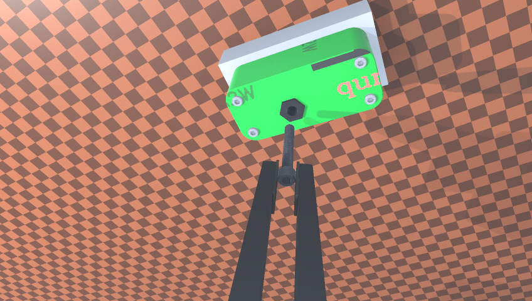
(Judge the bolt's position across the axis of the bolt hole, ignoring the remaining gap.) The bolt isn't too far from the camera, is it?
Yes, it is.
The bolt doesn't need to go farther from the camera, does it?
No, it doesn't.
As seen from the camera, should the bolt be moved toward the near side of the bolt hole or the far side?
near
